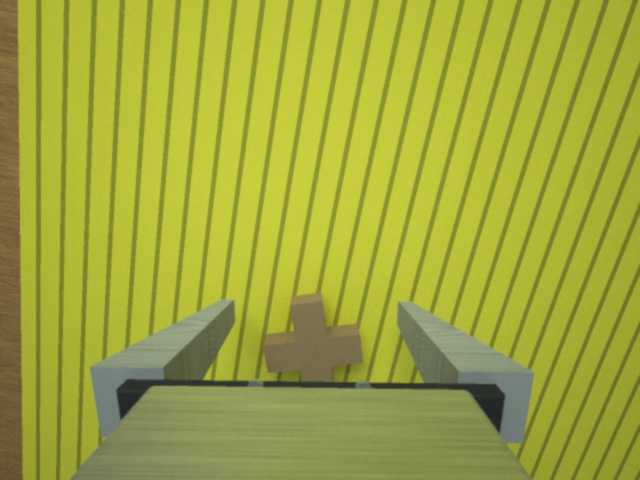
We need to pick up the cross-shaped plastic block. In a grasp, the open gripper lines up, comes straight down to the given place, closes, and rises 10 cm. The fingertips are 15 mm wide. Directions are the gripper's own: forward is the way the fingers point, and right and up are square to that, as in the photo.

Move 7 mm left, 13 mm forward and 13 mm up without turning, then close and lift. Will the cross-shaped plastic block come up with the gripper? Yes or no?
No

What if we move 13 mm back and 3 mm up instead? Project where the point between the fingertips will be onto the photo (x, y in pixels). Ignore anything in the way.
(315, 315)

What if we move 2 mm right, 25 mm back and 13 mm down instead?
(317, 354)

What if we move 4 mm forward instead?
(316, 308)

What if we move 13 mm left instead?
(294, 311)

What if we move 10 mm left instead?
(299, 311)
